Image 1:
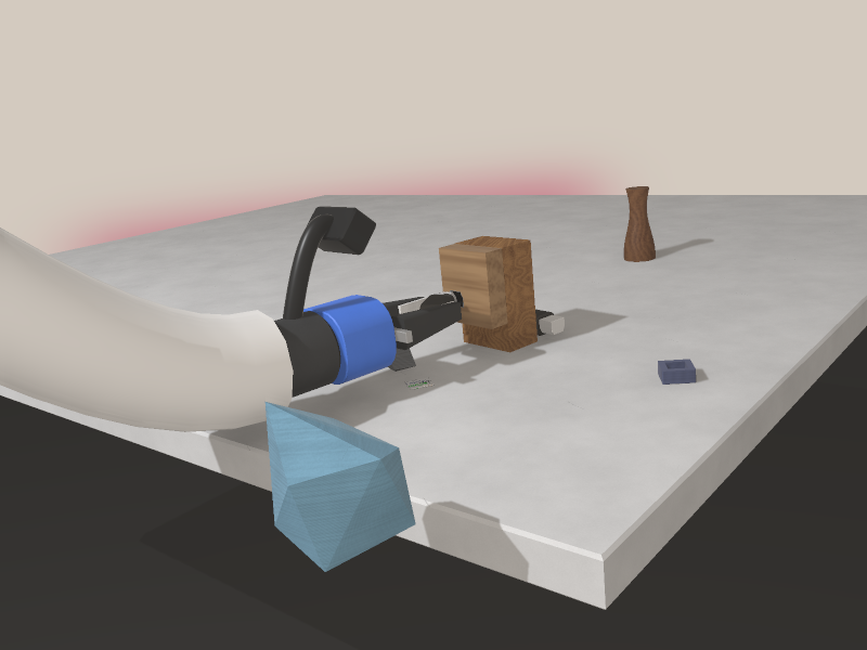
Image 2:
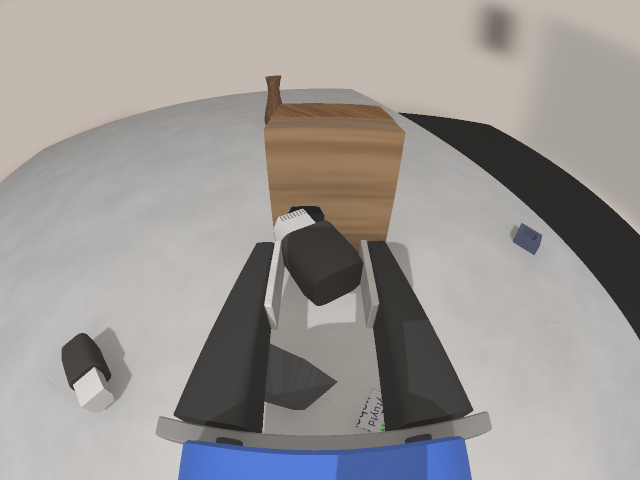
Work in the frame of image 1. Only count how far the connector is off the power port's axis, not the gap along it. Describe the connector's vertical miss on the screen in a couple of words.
Too far up
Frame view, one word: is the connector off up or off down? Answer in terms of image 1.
up
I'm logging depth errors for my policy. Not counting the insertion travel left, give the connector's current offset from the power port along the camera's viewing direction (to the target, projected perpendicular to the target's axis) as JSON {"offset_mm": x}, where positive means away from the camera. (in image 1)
{"offset_mm": 6.0}
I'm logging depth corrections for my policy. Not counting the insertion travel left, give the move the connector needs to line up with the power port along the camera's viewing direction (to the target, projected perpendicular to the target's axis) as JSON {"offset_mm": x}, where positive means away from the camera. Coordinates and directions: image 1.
{"offset_mm": -6.0}
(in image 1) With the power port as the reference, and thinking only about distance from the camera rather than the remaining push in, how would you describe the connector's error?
Further from the camera than the target
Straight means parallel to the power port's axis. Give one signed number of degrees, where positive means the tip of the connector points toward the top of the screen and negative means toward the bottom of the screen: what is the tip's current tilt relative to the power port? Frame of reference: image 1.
12
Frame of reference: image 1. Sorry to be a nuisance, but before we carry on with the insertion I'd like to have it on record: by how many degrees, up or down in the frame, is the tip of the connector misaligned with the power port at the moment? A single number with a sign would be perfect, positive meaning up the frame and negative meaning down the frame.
+12°
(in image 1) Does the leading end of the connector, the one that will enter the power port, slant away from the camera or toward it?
away
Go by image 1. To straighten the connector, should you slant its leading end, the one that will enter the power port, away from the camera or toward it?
toward
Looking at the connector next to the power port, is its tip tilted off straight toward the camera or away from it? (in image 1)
Its tip is tilted off away from the camera.
